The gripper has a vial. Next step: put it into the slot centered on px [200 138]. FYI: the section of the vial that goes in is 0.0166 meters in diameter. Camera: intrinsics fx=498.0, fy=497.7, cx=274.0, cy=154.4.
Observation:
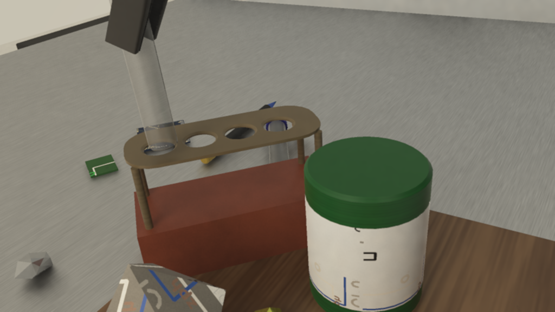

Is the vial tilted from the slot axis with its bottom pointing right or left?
right
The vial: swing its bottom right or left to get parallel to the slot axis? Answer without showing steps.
left
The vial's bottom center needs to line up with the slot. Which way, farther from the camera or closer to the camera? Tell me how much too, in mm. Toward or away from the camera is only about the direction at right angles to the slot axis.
farther, 13.6 mm
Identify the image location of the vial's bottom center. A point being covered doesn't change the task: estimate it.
(163, 144)
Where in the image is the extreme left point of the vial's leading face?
(150, 147)
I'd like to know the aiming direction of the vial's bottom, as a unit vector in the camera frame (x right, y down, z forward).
[0.11, 0.86, 0.49]
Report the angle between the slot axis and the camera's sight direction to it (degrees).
64°
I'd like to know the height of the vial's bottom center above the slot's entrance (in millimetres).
7.0 mm
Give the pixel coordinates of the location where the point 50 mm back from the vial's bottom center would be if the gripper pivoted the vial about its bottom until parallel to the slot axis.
(146, 60)
